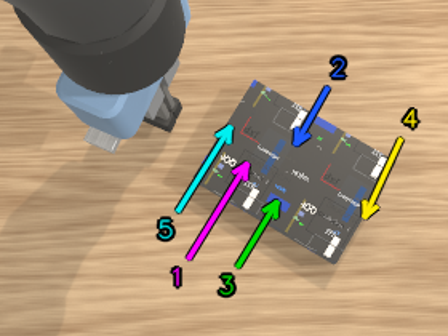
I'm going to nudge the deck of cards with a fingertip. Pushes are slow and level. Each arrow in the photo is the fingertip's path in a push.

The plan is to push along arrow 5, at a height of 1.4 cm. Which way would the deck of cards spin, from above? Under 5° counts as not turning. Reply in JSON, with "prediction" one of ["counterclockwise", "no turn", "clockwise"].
{"prediction": "clockwise"}
